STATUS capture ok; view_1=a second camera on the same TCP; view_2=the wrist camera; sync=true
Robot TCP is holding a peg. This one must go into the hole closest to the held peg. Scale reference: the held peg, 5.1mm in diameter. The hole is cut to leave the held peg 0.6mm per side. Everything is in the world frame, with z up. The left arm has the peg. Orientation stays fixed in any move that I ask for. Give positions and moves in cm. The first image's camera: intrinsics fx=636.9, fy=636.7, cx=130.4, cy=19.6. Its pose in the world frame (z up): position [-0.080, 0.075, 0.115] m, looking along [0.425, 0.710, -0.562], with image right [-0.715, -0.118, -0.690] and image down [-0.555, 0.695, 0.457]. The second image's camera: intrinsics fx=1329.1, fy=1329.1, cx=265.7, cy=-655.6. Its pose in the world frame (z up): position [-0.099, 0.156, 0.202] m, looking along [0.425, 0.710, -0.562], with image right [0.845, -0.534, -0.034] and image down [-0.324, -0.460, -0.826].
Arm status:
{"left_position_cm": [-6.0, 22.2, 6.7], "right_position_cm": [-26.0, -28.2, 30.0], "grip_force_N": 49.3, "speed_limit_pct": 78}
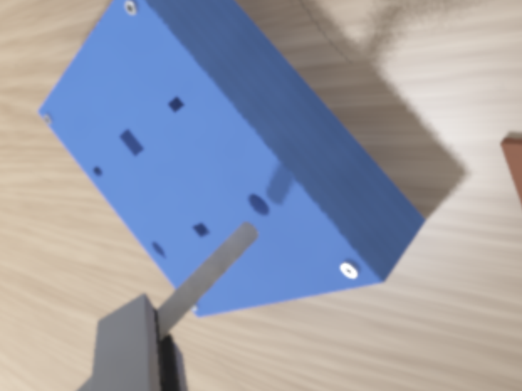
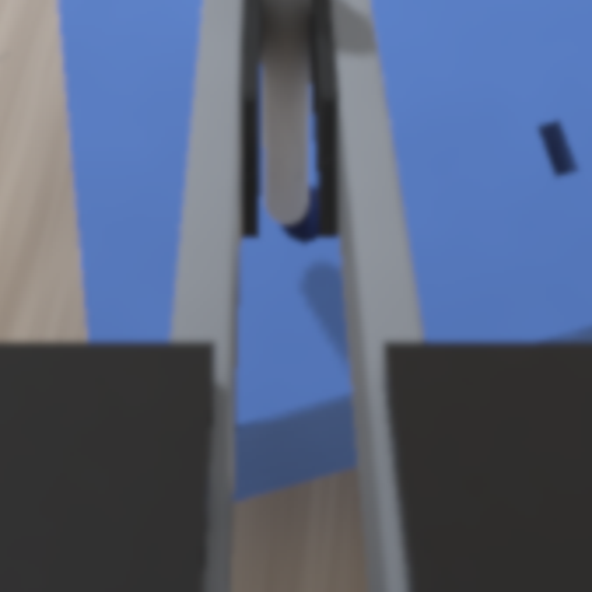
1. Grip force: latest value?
49.3 N
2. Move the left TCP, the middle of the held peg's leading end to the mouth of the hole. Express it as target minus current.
[0.3, 0.0, -0.7]
